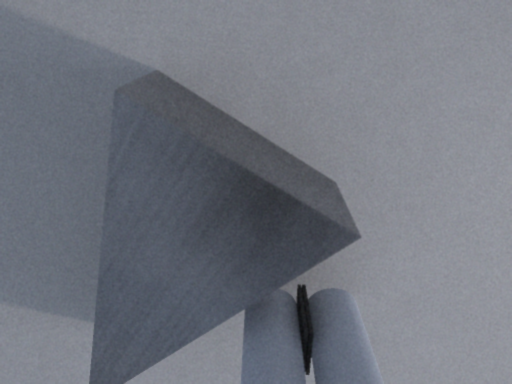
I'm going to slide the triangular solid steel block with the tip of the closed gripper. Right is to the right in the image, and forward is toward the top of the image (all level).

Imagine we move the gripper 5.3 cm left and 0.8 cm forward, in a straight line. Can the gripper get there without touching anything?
No

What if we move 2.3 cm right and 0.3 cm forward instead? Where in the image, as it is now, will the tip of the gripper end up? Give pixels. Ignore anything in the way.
(392, 295)
